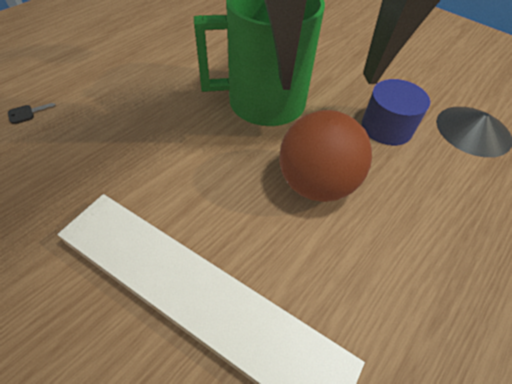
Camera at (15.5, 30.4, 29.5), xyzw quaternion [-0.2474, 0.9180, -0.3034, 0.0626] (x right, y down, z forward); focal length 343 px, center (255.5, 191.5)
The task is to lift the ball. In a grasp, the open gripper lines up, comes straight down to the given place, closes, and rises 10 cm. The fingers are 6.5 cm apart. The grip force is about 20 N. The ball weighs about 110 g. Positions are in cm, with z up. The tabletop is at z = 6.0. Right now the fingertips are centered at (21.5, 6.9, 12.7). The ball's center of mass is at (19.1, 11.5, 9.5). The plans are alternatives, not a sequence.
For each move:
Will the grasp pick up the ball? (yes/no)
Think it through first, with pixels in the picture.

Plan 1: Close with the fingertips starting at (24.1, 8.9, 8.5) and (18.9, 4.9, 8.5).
Open fingertips: (282, 124) and (352, 118)
Their height above the table: 2.5 cm
Way in: clear.
Between the pads: nothing. They close 0.8 cm to the side of it.
Answer: no

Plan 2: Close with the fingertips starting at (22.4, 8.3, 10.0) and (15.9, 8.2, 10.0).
Open fingertips: (304, 112) and (378, 141)
Their height above the table: 4.0 cm
Way in: clear.
The fingers overlap it by 2.0 cm from their tips.
They meet a corner or a slope.
That's too steep for friction to hold.
Answer: no
